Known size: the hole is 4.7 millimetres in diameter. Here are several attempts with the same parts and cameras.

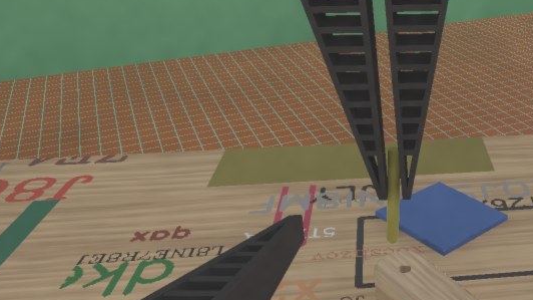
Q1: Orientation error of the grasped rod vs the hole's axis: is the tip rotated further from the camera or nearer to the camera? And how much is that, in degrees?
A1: 4.5 degrees nearer
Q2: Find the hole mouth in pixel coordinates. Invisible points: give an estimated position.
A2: (404, 268)
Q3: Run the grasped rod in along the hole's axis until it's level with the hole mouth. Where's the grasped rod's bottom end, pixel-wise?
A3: (394, 267)
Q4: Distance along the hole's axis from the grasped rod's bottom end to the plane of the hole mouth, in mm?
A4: 11 mm

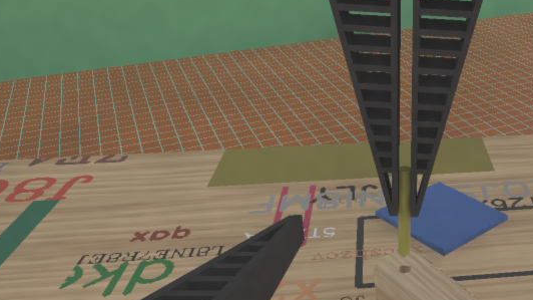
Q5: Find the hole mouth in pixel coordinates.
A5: (404, 268)
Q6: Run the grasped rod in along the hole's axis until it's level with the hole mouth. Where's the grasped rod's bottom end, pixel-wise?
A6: (404, 265)
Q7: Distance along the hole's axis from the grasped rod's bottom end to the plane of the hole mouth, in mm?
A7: 5 mm

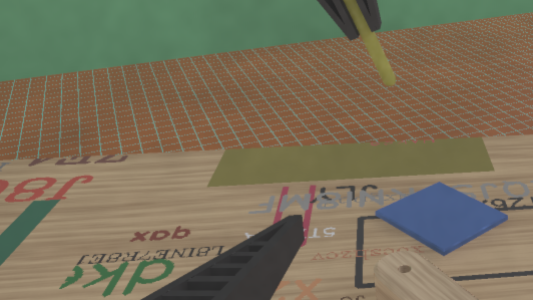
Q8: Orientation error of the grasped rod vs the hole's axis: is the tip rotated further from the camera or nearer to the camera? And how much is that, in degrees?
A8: 2.8 degrees further
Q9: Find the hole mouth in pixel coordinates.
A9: (404, 268)
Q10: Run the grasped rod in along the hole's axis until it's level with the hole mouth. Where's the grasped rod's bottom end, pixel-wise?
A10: (402, 255)
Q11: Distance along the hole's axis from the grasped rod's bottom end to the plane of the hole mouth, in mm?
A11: 68 mm

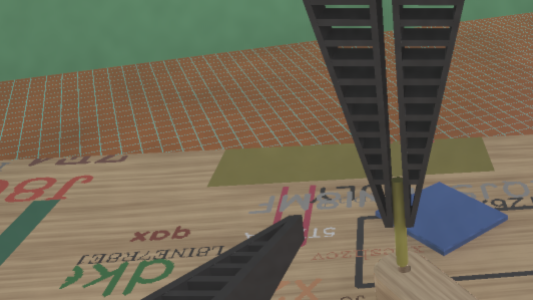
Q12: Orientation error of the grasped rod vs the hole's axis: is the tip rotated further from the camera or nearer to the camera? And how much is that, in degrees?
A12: 0.0 degrees
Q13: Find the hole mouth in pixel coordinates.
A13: (404, 268)
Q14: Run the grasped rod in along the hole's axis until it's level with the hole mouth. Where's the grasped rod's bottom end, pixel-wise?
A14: (402, 270)
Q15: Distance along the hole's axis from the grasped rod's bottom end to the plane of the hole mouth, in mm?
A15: 2 mm

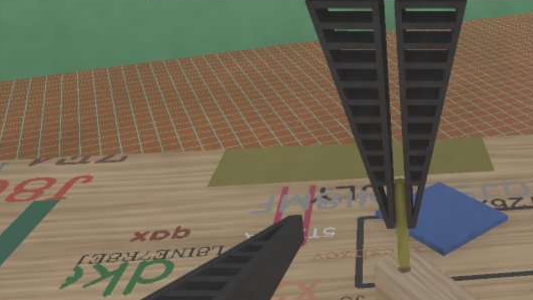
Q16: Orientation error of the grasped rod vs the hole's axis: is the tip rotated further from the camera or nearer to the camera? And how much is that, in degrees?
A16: 0.0 degrees
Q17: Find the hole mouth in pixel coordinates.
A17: (404, 268)
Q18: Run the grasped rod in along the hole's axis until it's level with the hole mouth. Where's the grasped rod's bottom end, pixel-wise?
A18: (404, 268)
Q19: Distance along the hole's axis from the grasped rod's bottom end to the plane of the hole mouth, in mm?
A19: 1 mm

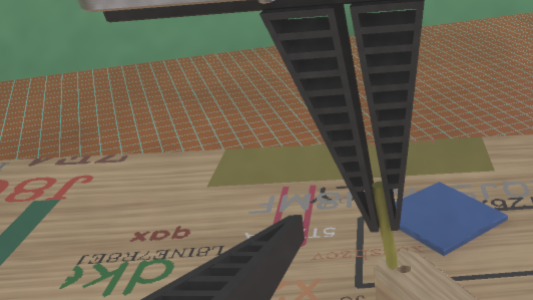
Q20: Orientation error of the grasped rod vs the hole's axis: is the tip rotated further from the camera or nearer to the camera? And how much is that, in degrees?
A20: 2.0 degrees further
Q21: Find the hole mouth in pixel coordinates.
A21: (404, 268)
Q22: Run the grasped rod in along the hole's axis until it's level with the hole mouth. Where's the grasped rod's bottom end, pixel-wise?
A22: (393, 270)
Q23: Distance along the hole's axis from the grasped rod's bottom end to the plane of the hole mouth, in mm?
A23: 1 mm
